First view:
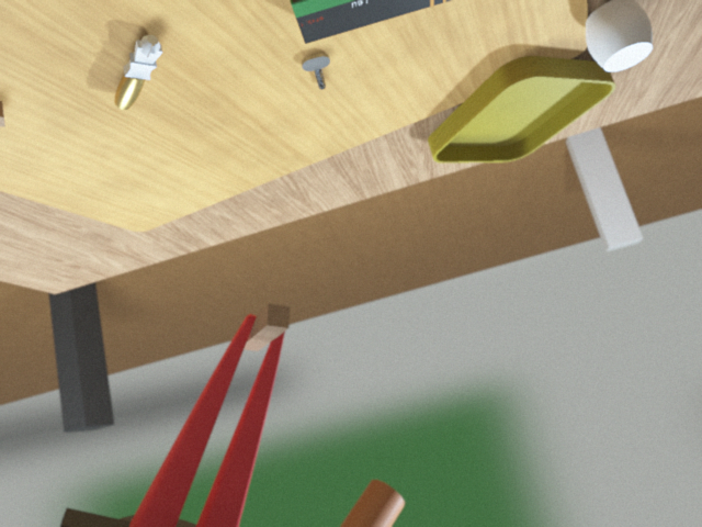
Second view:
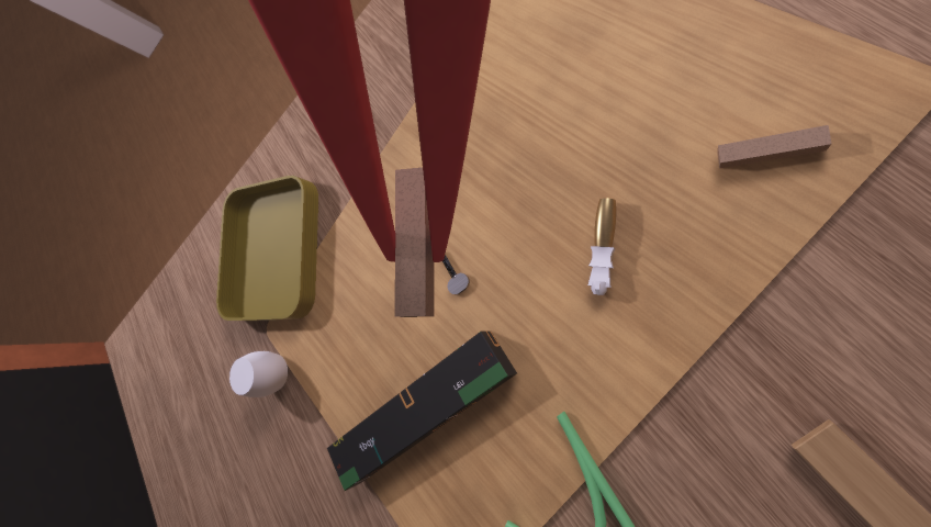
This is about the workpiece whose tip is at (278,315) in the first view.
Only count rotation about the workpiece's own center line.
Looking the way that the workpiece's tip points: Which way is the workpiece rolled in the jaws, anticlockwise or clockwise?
Clockwise
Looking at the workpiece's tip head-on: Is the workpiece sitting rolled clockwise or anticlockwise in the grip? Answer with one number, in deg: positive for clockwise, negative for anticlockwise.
-12
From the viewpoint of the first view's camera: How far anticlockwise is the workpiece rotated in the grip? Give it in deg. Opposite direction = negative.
12
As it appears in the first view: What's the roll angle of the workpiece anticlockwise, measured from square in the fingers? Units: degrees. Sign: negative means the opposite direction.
12
